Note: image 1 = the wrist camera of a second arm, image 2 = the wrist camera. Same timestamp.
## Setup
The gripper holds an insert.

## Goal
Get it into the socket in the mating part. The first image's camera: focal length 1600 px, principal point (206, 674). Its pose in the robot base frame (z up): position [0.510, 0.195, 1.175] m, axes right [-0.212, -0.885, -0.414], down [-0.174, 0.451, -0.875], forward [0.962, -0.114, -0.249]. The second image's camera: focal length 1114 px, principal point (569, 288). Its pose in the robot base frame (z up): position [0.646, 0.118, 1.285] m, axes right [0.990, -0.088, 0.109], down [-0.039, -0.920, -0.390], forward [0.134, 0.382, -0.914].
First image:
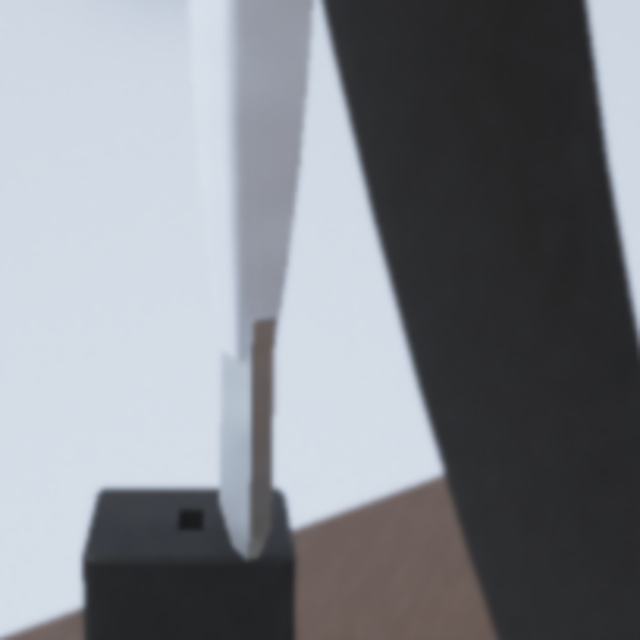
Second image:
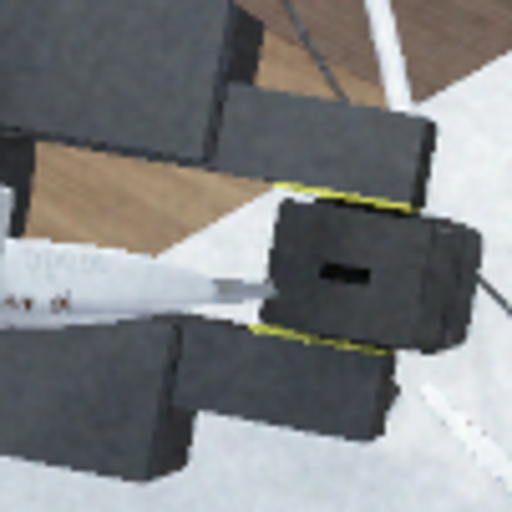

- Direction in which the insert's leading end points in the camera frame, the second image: [0.17, 0.02, 0.99]
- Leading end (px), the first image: (245, 551)

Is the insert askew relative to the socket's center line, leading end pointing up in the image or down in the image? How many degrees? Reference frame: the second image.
Down, 1°

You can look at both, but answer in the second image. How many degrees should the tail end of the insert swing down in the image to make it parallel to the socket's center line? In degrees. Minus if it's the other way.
1
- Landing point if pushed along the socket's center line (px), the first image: (245, 555)

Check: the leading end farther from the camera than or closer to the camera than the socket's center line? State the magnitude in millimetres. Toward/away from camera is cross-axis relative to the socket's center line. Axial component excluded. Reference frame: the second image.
Farther, 10 mm

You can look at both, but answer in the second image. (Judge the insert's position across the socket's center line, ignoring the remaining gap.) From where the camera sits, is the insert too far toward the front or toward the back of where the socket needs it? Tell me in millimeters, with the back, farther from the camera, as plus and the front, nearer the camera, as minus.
+10 mm

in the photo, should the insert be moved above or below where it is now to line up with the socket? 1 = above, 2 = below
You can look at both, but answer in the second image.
1

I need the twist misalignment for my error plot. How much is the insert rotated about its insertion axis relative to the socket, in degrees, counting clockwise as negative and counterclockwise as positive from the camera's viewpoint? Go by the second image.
21°
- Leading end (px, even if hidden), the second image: (263, 293)
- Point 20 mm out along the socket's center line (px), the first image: (189, 266)
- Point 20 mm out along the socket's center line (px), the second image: (295, 271)
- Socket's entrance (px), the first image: (189, 519)

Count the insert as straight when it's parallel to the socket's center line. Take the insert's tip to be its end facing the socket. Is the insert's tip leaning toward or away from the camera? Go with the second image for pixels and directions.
It's leaning toward the camera.
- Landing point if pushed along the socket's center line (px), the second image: (264, 293)
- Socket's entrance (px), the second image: (345, 274)
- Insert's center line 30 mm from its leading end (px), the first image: (249, 137)
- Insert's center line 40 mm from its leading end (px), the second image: (70, 286)
